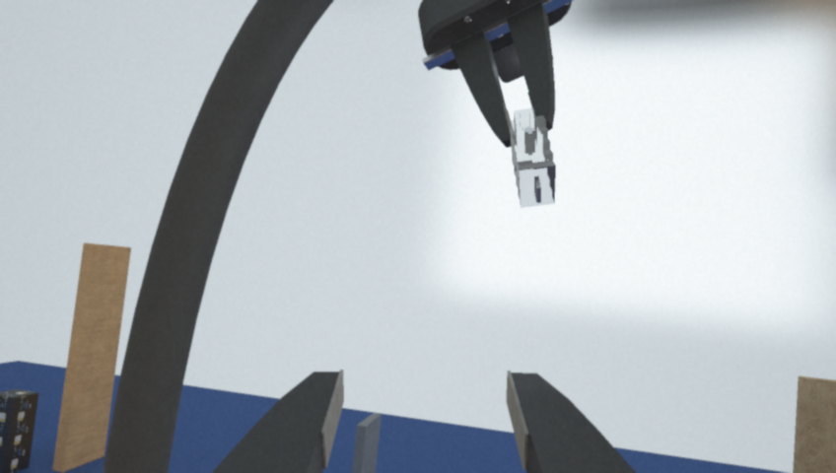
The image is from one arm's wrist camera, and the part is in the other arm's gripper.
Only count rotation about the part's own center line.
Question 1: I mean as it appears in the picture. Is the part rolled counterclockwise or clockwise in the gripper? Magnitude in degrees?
Clockwise, 19.2 degrees
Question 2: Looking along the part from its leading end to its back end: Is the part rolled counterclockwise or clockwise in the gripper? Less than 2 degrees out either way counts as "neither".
Clockwise
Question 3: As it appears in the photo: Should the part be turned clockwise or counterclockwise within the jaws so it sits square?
Counterclockwise
